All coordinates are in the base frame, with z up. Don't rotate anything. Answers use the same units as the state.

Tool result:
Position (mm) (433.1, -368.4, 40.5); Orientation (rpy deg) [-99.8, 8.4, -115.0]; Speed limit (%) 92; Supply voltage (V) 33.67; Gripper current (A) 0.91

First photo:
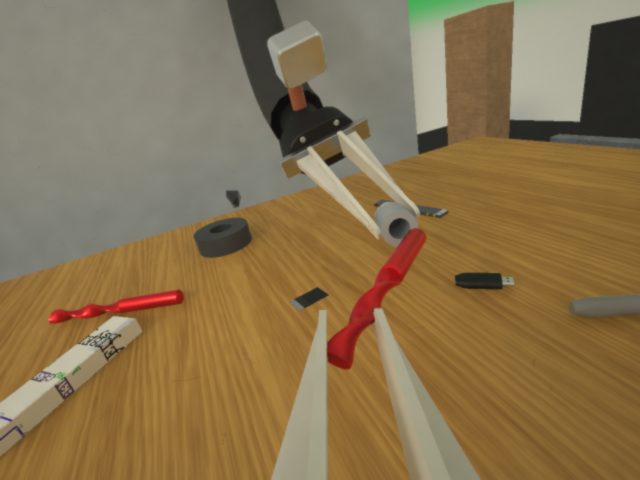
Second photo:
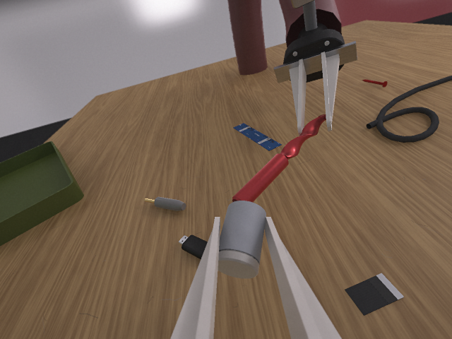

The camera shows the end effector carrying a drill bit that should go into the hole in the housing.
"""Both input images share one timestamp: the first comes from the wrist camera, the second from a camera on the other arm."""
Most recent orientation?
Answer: [-99.8, 8.4, -115.0]
